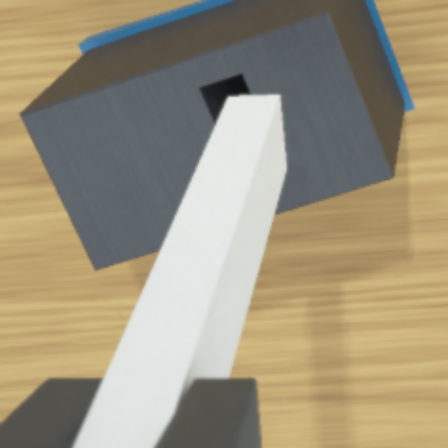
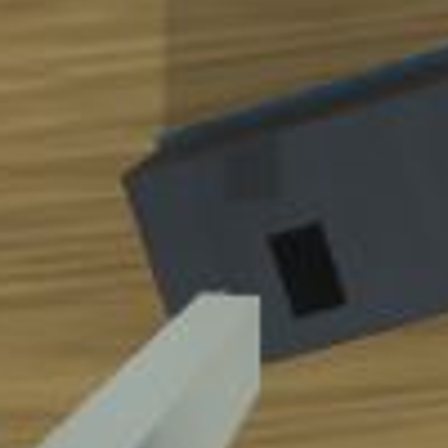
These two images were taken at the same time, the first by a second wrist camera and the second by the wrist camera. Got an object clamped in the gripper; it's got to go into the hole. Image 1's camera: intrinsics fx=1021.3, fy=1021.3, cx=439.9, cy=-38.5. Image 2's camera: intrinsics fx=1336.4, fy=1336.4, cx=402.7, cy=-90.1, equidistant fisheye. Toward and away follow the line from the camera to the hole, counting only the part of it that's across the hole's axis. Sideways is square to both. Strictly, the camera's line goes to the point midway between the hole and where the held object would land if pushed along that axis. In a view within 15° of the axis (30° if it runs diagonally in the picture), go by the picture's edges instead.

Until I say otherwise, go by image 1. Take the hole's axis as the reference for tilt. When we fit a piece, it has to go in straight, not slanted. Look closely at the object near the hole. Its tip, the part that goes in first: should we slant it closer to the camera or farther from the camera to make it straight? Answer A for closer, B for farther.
B
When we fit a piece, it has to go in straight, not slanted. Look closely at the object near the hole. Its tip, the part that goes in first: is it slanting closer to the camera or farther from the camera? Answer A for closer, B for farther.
A
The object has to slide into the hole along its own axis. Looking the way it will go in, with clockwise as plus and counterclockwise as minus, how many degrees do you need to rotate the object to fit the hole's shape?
-17°
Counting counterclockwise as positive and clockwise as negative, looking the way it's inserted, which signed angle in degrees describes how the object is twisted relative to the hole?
-17°
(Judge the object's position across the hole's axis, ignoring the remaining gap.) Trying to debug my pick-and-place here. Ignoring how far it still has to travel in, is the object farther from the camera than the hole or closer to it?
Closer
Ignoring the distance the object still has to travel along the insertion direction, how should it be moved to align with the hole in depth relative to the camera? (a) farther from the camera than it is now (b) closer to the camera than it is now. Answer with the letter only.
a
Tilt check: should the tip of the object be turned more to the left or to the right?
right
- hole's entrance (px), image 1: (234, 113)
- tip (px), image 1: (258, 133)
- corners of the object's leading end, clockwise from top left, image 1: (228, 96), (279, 94), (286, 168), (236, 170)
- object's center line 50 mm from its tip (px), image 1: (192, 320)
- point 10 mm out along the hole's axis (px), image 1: (222, 134)
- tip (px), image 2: (230, 341)
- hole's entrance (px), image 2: (307, 270)
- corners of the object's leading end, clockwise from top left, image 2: (200, 293), (259, 295), (260, 389), (201, 386)
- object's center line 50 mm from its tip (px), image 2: (156, 436)
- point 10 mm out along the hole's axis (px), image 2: (302, 285)
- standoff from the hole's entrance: 22.4 mm
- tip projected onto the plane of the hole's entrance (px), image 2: (249, 303)
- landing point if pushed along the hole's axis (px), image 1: (281, 85)
